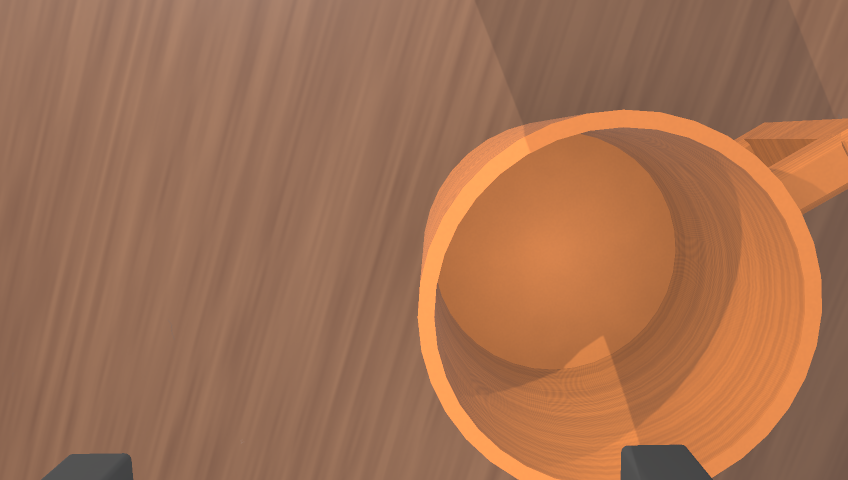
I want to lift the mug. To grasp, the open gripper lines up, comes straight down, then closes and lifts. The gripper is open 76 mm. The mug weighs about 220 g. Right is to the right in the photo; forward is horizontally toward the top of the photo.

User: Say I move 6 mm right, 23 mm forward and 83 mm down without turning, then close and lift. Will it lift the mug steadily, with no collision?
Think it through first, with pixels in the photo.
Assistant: Open fingertips: [283, 247] and [564, 241]
Their height above the table: 40 mm
Way in: clear.
The fingers overlap it by 43 mm from their tips.
Width at the pads: 4 mm
Once gripped, the pads press on it head-on.
Weight: about 220 g
Center of mass: [591, 260], 45 mm horizontally from the middle of where it's gripped
The pads can hold that.
Answer: Yes.

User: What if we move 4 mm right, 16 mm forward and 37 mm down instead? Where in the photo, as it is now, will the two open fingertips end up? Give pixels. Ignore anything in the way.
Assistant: [224, 313] and [592, 306]
